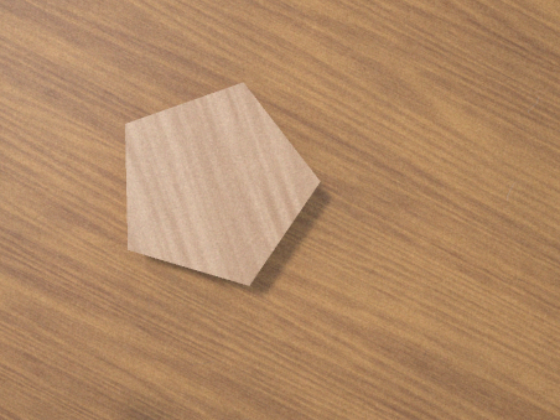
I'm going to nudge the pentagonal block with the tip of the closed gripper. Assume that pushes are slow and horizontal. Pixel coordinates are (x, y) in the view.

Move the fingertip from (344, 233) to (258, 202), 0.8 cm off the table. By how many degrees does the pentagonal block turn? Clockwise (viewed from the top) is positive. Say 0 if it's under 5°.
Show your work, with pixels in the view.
In the view, it goes mostly left.
The center of mass is at (212, 185).
The push's line passes through the center of mass.
Pushing left, through the center of mass, slides it with almost no turn.
Answer: 0
